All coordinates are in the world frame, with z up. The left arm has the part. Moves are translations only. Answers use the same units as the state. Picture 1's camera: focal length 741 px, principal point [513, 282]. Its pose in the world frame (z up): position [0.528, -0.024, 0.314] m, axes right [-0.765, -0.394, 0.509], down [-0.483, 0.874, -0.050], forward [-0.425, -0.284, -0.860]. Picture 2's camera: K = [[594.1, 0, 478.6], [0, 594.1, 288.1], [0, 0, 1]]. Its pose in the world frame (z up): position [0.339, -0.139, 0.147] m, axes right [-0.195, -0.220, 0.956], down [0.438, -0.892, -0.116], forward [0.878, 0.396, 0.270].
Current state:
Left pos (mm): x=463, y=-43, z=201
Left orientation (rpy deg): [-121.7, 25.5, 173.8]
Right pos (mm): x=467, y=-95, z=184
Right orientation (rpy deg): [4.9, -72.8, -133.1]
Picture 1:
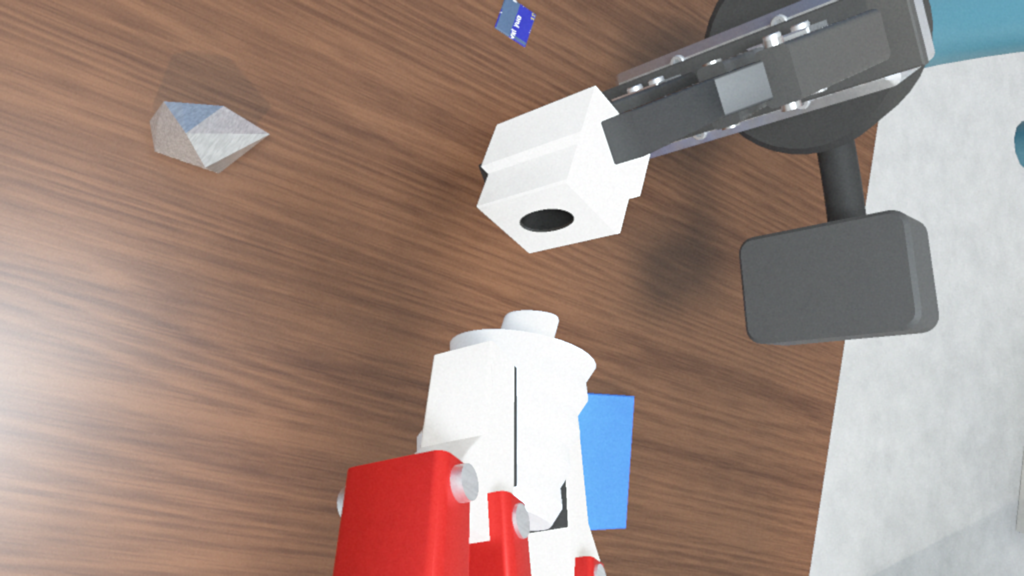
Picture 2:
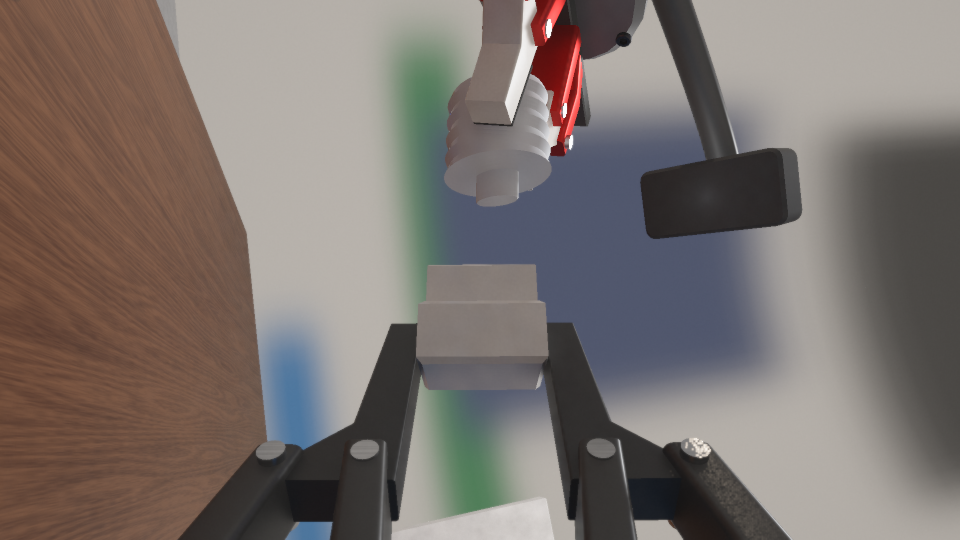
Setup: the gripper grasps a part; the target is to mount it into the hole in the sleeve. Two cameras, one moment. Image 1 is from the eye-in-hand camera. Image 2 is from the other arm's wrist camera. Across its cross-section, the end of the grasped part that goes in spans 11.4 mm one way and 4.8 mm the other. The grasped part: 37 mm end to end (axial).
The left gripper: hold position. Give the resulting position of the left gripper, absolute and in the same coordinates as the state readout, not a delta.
x=463, y=-43, z=201
